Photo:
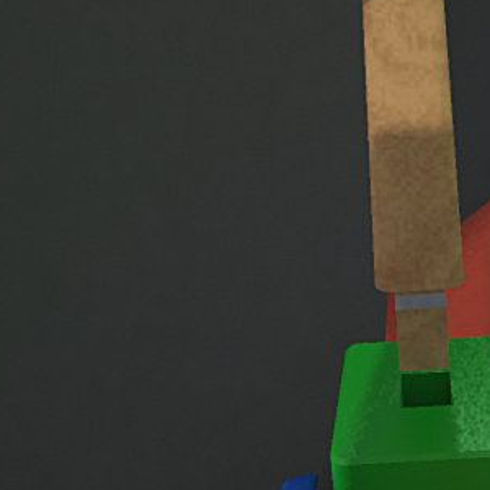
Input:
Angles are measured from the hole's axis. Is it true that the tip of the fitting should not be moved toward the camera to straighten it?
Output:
Yes
